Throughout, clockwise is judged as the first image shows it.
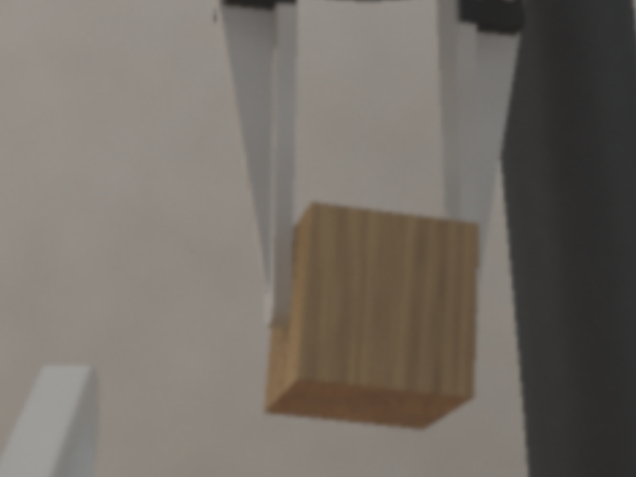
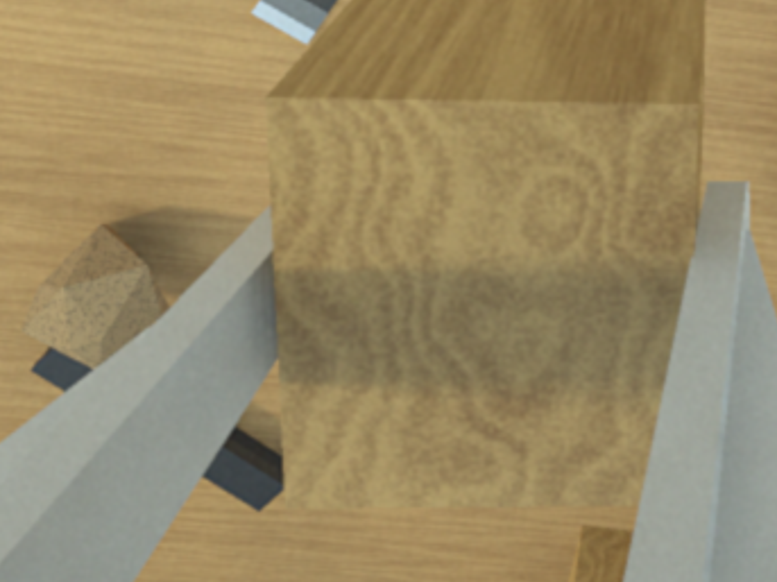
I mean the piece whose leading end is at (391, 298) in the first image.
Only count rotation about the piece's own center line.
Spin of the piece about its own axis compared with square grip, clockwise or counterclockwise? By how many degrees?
4° clockwise
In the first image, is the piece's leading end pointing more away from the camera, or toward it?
toward
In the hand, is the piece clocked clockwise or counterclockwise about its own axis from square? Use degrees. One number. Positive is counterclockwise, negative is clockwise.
-4
